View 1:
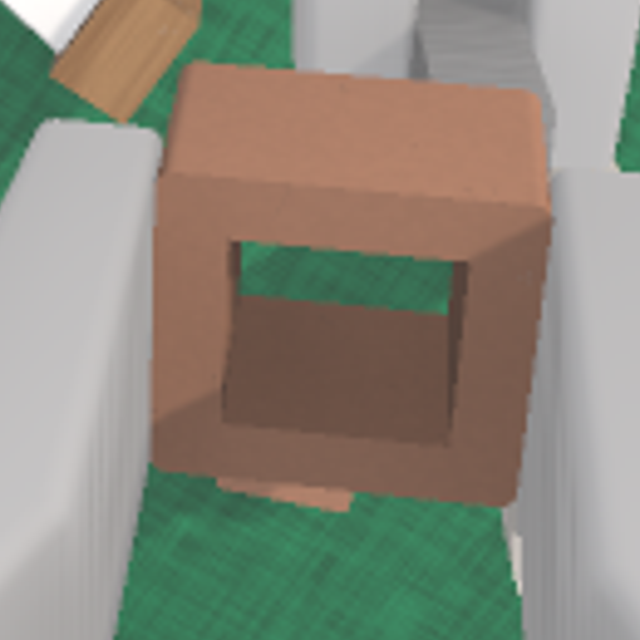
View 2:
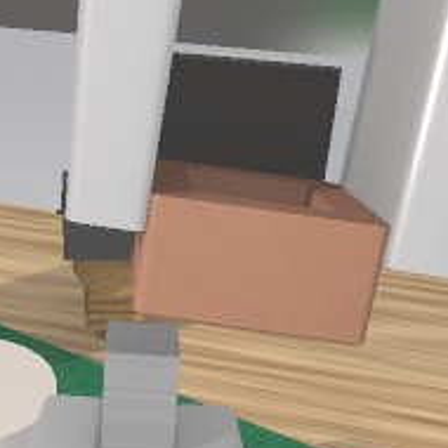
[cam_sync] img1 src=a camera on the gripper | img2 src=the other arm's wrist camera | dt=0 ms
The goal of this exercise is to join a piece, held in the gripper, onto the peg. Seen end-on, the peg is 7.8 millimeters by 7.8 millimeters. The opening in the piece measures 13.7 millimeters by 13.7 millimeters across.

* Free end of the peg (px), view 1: (492, 162)
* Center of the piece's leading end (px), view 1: (349, 219)
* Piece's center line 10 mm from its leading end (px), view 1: (342, 324)
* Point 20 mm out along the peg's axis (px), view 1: (543, 346)
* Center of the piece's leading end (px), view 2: (235, 295)
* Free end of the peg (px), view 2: (142, 337)
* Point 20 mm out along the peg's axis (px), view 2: (152, 157)
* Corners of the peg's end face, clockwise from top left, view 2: (107, 320), (177, 324), (180, 356), (104, 352)
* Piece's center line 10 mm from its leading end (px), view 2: (252, 204)
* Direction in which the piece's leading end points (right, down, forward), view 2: [-0.13, 0.96, 0.25]
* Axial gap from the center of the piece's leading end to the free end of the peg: 4.8 mm
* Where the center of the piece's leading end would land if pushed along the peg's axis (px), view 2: (231, 335)
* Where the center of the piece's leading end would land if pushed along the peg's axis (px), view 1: (344, 180)

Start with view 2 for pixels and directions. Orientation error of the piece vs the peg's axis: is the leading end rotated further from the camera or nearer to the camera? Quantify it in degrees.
Nearer, 6°

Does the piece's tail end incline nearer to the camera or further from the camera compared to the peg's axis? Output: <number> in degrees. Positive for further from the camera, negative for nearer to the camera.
6

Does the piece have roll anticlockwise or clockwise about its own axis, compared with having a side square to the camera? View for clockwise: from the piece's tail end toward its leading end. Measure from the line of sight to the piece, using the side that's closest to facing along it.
Anticlockwise

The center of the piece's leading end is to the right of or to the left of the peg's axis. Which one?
Right

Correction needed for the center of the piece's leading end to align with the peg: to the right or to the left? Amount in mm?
Left, 9.5 mm

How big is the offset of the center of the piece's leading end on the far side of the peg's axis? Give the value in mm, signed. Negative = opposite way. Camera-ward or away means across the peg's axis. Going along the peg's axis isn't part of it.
2.5
